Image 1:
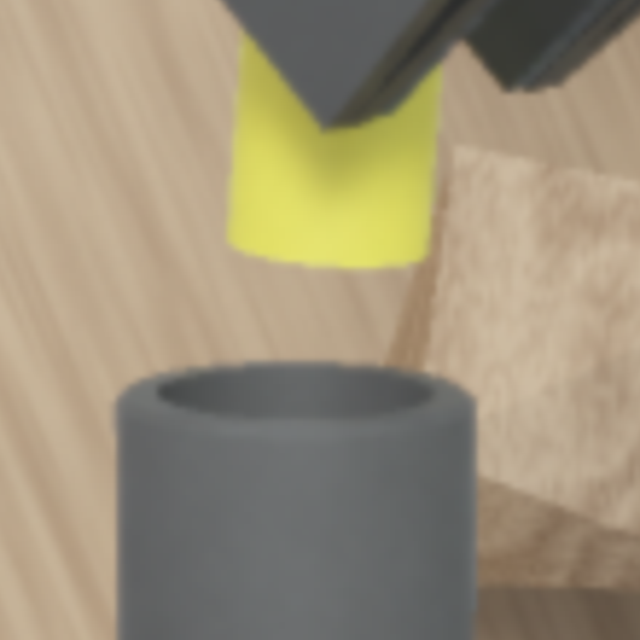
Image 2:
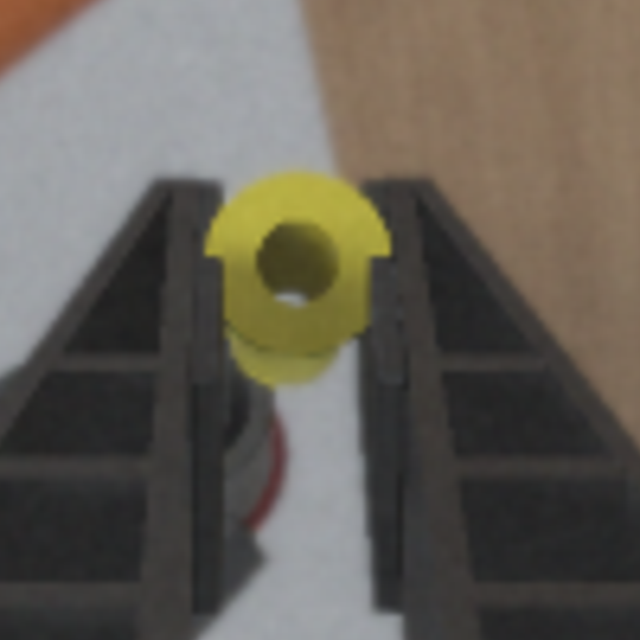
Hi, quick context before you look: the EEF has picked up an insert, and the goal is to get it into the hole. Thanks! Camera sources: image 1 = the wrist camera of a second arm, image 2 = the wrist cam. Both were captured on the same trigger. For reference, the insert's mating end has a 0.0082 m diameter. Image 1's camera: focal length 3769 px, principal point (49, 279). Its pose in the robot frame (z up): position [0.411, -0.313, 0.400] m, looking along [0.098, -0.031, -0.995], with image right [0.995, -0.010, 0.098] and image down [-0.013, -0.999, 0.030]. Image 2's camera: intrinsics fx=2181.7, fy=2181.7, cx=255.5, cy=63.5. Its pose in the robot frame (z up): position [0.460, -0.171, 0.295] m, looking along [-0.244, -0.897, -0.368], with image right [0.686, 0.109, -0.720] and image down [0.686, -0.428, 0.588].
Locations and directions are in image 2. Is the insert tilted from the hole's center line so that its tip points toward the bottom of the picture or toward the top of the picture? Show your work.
Tip at (286, 329)
20 mm back along its center line: (295, 275)
If it were straight, that would be at (293, 251)
The difference has a component of 24.4 px toward the bottom of the picture
At about 15.69 px/mm, that's 24.4 / 15.69 = 1.6 mm
Its tail end leans asin(1.6 / 20) = 5° that way, so its tip points toward the top of the picture
Final answer: up

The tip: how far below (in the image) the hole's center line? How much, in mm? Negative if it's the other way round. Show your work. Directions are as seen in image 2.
Tip at (286, 329), hole at (177, 394)
Gap along the axis ≈ 4.4 mm
Pushed straight in, it lands at (285, 344)
Its miss has a component of 50.1 px toward the top of the picture
Scale that way ≈ 13.69 px/mm
Offset = 50.1 / 13.69 = 3.7 mm
Final answer: -3.7

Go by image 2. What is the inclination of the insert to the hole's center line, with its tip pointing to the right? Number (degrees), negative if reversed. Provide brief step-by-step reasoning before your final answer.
Tip at (286, 329)
20 mm back along its center line: (295, 275)
If it were straight, that would be at (293, 251)
The difference has a component of 2.5 px to the right
At about 16.23 px/mm, that's 2.5 / 16.23 = 0.2 mm
Its tail end leans asin(0.2 / 20) = 1° that way, so its tip points to the left
Final answer: -1

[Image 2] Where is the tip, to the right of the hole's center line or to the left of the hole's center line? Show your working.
Tip at (286, 329), hole at (177, 394)
Gap along the axis ≈ 4.4 mm
Pushed straight in, it lands at (285, 344)
Its miss has a component of 107.9 px to the right
Scale that way ≈ 13.91 px/mm
Offset = 107.9 / 13.91 = 7.8 mm
Final answer: right
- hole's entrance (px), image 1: (295, 391)
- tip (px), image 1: (327, 245)
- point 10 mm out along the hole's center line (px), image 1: (295, 136)
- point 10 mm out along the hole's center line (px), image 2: (173, 362)
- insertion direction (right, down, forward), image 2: [-0.01, 0.36, 0.93]
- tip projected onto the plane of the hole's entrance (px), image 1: (326, 352)
